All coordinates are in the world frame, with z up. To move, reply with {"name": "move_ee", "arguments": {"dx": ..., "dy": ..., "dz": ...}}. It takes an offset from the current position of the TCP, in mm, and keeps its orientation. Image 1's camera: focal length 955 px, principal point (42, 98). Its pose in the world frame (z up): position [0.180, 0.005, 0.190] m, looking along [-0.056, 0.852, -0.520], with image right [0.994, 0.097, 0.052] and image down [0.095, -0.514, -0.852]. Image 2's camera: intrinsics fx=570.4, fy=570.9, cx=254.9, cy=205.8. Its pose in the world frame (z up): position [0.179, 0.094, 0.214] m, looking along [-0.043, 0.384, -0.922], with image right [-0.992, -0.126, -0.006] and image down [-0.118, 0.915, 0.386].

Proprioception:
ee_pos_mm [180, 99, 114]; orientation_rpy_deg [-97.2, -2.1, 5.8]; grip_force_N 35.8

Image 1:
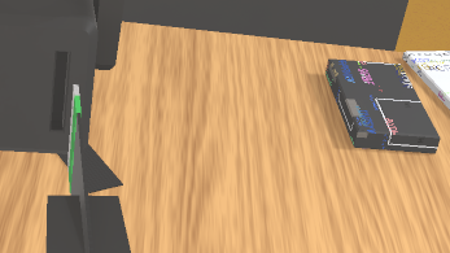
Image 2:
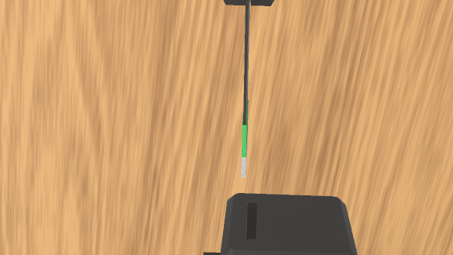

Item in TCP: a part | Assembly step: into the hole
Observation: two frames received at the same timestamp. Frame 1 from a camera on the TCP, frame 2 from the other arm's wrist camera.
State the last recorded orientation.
[-97.2, -2.1, 5.8]
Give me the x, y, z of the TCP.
[180, 99, 114]
